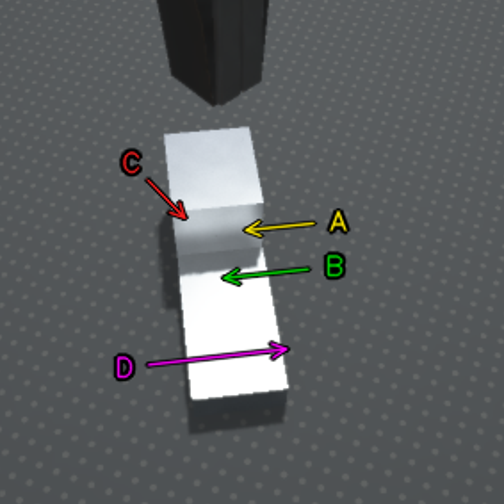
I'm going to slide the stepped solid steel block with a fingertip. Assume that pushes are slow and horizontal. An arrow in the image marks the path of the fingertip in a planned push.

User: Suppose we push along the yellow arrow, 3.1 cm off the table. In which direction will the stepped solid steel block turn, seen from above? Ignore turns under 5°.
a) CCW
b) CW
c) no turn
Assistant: c
